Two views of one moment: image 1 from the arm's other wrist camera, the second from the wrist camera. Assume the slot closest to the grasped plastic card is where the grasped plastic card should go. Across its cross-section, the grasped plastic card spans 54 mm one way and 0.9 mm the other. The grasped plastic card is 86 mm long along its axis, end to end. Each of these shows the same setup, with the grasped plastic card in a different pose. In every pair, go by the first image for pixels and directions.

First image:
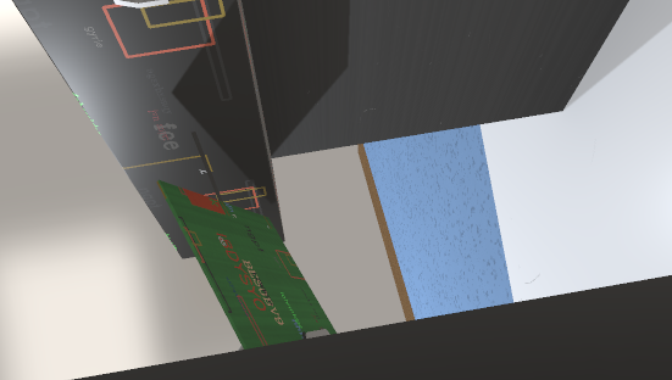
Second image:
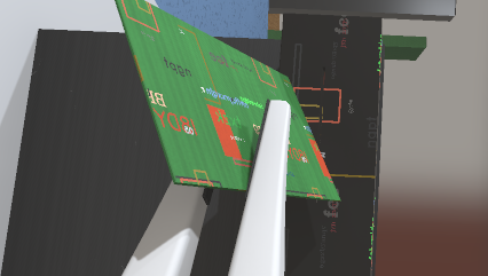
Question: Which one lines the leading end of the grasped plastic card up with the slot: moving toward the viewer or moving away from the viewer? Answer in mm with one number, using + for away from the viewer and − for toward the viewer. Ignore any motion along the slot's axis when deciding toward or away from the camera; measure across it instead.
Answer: +3
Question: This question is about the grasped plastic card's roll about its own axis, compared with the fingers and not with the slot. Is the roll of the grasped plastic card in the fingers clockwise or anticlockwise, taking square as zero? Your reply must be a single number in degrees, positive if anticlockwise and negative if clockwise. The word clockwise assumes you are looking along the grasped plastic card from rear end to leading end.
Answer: +28
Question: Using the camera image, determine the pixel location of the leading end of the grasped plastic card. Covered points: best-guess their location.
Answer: (220, 201)
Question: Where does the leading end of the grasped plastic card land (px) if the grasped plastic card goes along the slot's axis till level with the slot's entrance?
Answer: (217, 180)

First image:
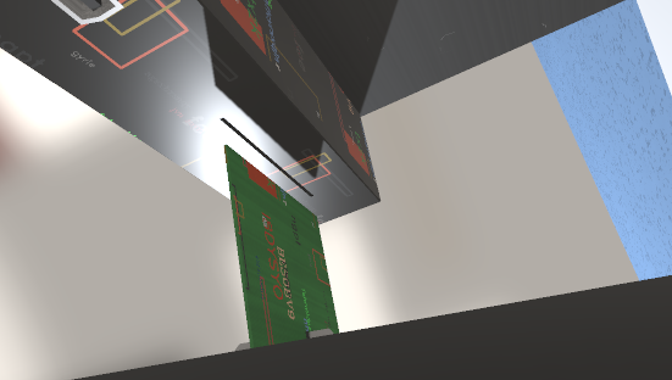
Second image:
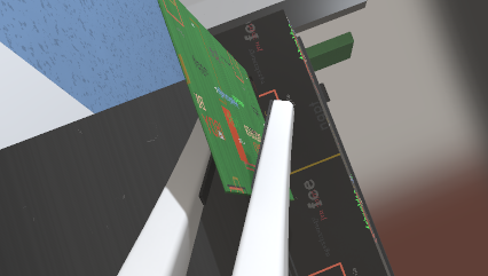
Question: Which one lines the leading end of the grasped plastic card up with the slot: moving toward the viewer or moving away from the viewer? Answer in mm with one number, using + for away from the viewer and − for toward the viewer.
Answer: 0
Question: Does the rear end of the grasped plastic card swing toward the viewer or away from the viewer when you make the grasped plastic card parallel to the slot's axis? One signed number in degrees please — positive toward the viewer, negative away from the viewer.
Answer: 0
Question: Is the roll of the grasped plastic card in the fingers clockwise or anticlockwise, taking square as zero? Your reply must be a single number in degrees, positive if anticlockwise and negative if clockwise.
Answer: +24
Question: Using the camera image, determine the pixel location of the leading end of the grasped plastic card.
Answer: (276, 185)
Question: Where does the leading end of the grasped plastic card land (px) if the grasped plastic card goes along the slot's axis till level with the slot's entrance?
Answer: (272, 162)

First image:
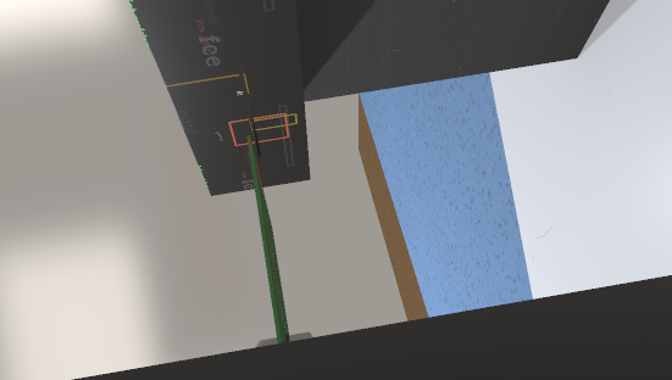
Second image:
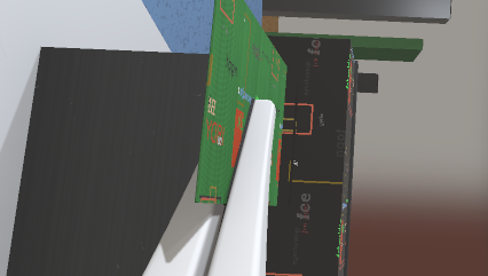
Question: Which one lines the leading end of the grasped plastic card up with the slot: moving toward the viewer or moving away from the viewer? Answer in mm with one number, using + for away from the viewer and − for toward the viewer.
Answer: 0
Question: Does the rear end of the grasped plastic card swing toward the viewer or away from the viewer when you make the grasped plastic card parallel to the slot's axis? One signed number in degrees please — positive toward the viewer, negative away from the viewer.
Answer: 0
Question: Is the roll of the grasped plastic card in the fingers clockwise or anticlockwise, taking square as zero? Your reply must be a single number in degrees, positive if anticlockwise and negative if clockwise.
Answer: 0
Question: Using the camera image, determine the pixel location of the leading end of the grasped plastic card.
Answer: (261, 188)
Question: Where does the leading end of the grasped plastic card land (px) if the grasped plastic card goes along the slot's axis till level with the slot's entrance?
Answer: (249, 109)
